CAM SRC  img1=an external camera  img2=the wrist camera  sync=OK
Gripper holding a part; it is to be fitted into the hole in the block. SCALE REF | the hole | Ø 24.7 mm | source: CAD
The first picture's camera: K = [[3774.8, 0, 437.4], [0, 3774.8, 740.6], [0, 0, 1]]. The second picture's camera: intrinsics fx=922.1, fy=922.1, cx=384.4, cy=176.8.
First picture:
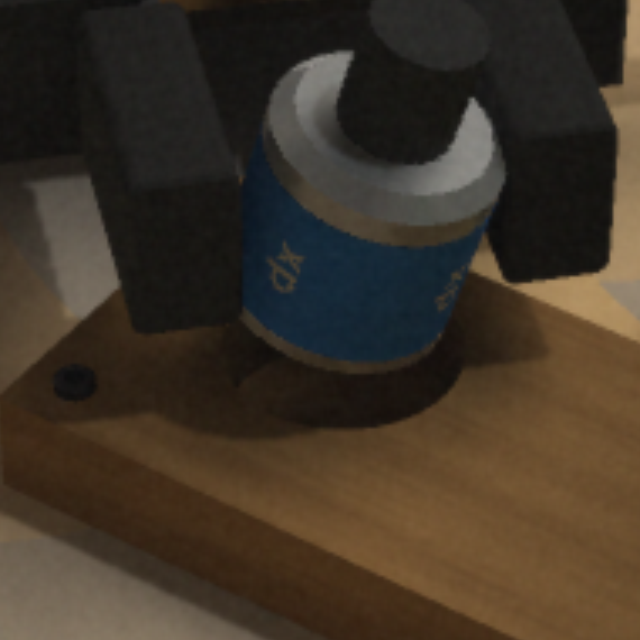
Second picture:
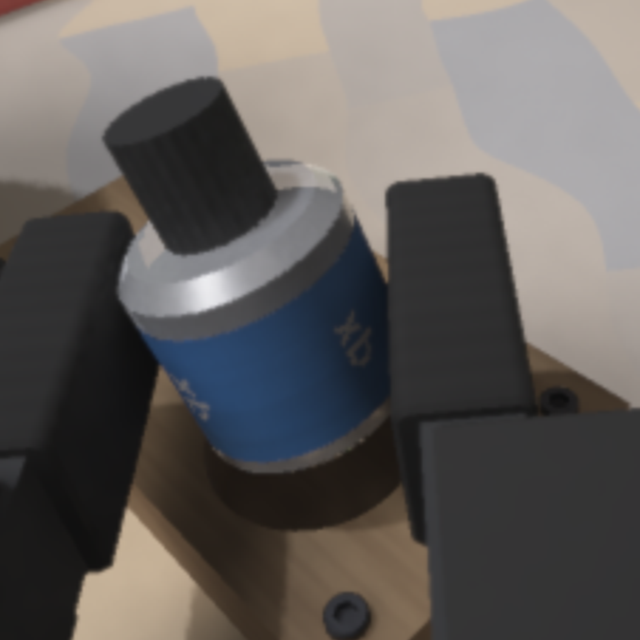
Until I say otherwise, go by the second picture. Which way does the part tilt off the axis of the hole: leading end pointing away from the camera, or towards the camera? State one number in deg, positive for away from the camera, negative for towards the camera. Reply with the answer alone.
-10

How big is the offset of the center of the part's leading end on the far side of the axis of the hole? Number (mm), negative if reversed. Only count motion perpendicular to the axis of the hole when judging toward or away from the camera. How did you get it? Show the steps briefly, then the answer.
The second picture: leading end at x=318, y=397, hole at x=313, y=431
The first picture: leading end at x=327, y=300, hole at x=343, y=347
Let g be the gap along the axis, d the offset away from the second picture's camera, and s the offset to the right in the second picture
s ≈ 1.4 mm
In the second picture it looks 3.2 mm out along the axis: 0.64 g + 0.77 d - 0.01 s = 3.2
In the first picture it looks 4.7 mm out along the axis: 0.76 g - 0.58 d - 0.29 s = 4.7
Solving: g = 6.1 mm, d = -0.9 mm
So: -0.9

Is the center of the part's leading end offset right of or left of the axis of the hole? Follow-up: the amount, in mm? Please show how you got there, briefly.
Leading end at x=318, y=397, hole at x=313, y=431
Gap along the axis ≈ 6.1 mm
Pushed straight in, it lands at x=326, y=433
Its miss has a component of 12.4 px right
Scale that way ≈ 9.08 px/mm
Offset = 12.4 / 9.08 = 1.4 mm
So: right, 1.4 mm
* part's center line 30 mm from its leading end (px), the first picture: x=411, y=76
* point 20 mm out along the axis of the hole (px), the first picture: x=344, y=189
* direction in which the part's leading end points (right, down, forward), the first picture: [-0.28, 0.61, 0.74]
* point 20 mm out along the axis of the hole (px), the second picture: x=280, y=302
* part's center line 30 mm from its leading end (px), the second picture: x=193, y=166
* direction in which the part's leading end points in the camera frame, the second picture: [0.35, 0.82, 0.46]
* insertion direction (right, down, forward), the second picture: [0.11, 0.80, 0.59]
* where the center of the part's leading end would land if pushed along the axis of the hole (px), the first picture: x=327, y=347
